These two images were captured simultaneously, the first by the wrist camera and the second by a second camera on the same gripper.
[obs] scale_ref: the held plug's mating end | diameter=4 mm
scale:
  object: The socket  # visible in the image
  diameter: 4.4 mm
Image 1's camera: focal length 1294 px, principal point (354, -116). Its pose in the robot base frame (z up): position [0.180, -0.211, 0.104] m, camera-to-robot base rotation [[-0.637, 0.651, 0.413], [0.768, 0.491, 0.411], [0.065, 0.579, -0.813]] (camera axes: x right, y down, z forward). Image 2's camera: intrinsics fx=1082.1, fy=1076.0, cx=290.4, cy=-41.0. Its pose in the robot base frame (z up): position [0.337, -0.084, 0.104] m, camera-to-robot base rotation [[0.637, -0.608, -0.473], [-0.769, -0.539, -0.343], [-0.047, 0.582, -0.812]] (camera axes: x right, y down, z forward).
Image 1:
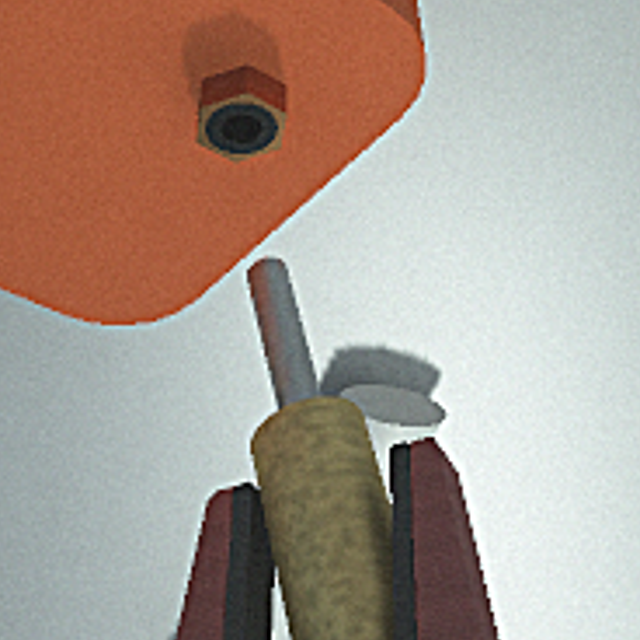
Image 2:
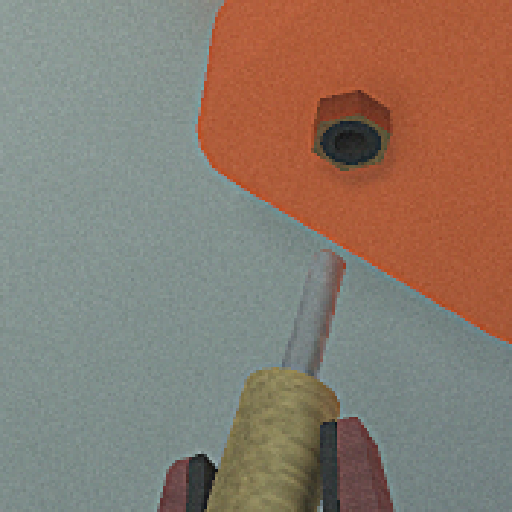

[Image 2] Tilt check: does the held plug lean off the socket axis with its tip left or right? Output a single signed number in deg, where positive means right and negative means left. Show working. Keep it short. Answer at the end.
Tip at (329, 258)
20 mm back along its center line: (287, 416)
If it were straight, that would be at (326, 421)
The difference has a component of 38.9 px left
At about 10.09 px/mm, that's 38.9 / 10.09 = 3.9 mm
Its rear end leans asin(3.9 / 20) = 11° that way, so its tip points right
Answer: +11

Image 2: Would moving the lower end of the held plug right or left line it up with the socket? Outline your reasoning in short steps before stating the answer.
Tip at (329, 258), socket at (351, 143)
Gap along the axis ≈ 18.4 mm
Pushed straight in, it lands at (332, 142)
Its miss has a component of 18.9 px left
Scale that way ≈ 7.84 px/mm
Offset = 18.9 / 7.84 = 2.4 mm
Answer: right
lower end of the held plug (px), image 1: (265, 266)
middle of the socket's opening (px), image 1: (241, 128)
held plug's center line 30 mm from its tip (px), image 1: (342, 571)
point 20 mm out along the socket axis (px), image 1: (240, 282)
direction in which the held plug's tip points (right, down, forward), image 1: [-0.26, -0.56, 0.79]
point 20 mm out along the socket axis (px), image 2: (350, 270)
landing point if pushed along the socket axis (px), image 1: (263, 126)
